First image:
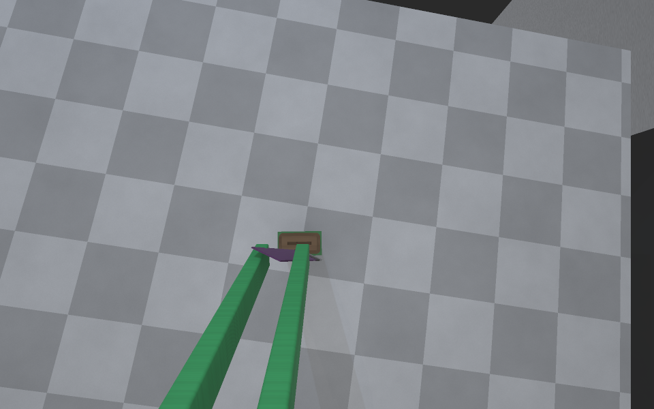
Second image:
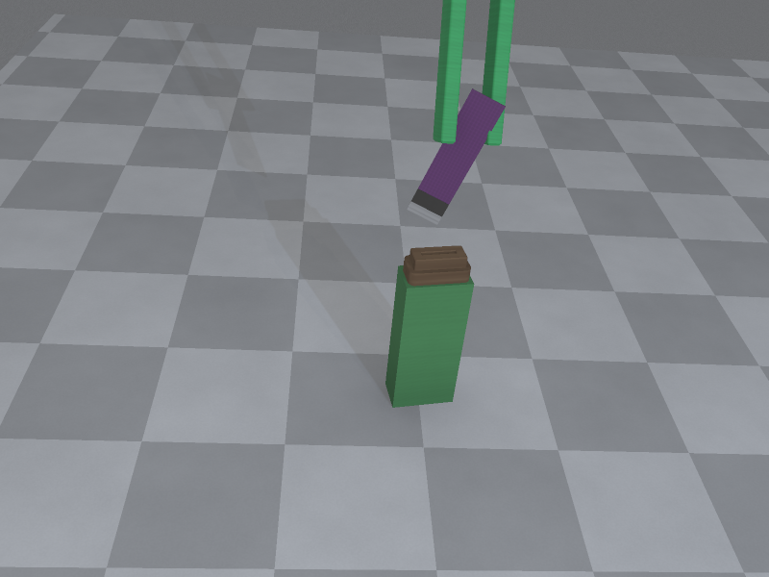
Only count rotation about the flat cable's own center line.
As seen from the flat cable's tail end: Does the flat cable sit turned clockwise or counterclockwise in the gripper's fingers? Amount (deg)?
23 deg clockwise
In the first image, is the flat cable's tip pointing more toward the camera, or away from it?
Away
